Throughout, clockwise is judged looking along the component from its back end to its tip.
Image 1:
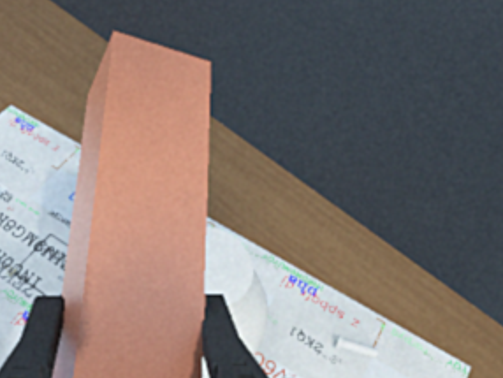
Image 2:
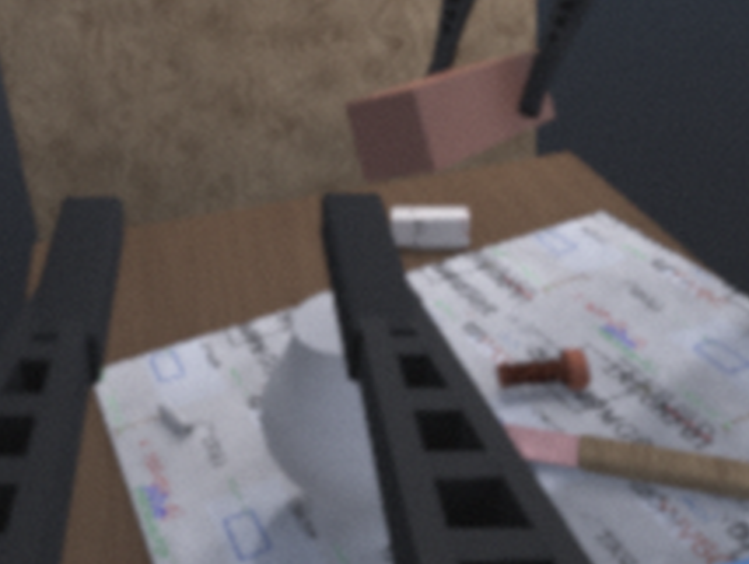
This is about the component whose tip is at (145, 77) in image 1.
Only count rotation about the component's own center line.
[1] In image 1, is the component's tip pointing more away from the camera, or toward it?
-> Away
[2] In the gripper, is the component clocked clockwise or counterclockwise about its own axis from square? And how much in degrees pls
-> 18.9 degrees clockwise
